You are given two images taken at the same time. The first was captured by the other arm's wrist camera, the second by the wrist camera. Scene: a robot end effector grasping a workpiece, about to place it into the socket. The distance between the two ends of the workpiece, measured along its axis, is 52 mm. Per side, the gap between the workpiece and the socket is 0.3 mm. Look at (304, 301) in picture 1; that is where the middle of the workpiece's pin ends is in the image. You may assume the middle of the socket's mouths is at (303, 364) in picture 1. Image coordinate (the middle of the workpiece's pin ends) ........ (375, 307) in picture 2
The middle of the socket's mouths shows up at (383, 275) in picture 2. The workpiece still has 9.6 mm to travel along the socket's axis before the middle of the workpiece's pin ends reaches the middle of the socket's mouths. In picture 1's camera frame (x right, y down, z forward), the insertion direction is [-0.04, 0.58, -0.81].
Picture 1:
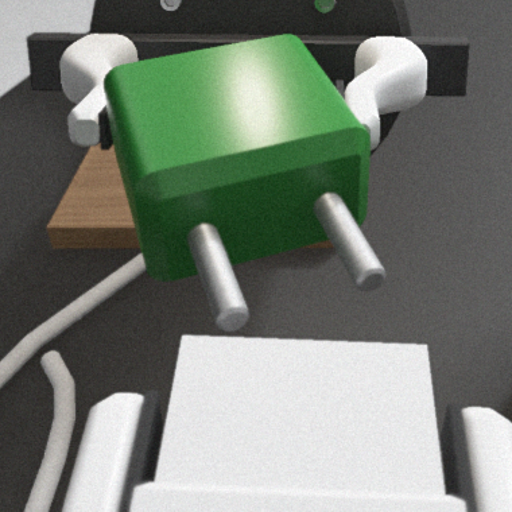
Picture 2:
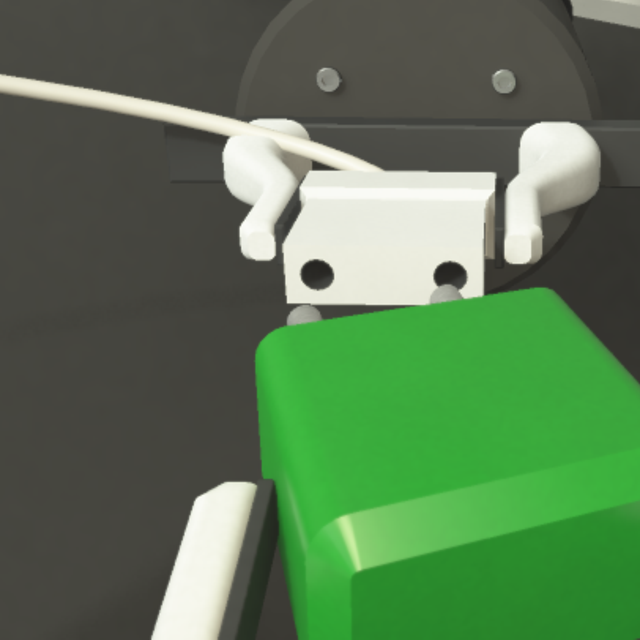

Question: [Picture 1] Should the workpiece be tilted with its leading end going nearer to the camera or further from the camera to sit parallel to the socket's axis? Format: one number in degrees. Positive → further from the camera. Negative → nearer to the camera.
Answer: 1.6

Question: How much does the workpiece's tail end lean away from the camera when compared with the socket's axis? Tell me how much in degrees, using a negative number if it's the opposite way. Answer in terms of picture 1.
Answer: 1.6

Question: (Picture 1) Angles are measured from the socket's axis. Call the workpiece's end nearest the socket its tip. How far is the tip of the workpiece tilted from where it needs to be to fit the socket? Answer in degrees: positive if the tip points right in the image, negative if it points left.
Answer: +21.7°

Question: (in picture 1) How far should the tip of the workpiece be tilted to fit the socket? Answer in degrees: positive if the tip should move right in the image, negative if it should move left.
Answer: -21.7°

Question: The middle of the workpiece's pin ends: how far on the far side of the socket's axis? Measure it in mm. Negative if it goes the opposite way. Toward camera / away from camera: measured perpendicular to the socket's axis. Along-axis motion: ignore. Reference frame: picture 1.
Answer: -0.1

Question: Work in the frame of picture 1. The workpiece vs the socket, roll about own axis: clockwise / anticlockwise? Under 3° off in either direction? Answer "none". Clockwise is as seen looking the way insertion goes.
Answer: none

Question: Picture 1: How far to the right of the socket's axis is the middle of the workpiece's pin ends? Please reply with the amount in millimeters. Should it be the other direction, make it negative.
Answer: -0.1

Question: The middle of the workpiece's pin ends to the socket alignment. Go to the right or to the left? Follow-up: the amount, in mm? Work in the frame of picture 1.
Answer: 0.1 mm right
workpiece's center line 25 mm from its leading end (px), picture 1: (248, 183)
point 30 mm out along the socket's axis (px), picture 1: (309, 195)
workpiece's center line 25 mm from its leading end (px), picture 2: (431, 416)
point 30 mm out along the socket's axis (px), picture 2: (350, 395)
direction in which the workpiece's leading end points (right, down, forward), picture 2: [-0.35, -0.34, 0.87]
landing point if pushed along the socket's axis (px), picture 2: (384, 275)
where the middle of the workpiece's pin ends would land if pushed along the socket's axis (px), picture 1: (302, 364)
